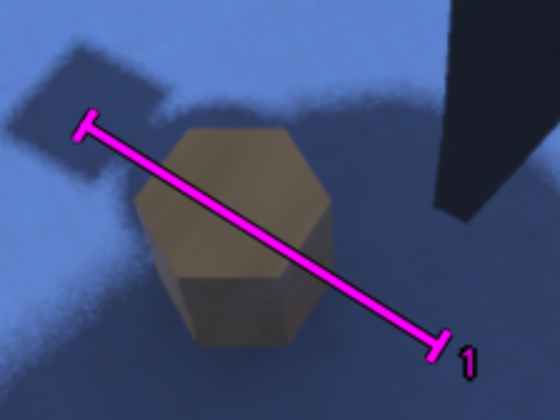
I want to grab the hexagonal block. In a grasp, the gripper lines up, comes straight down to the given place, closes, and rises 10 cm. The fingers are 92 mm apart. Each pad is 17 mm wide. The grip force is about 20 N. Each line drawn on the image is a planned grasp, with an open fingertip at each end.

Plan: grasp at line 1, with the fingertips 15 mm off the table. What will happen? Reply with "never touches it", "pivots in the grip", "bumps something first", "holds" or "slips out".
holds
